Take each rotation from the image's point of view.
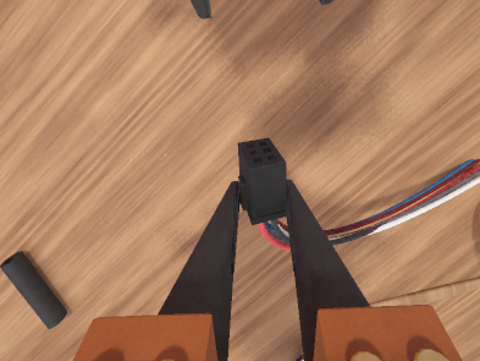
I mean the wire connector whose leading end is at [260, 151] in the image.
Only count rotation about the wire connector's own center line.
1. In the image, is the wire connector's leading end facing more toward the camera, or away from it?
Toward
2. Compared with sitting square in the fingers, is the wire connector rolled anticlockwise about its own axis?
Yes
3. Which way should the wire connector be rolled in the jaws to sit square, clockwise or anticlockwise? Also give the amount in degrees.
Clockwise, 16 degrees
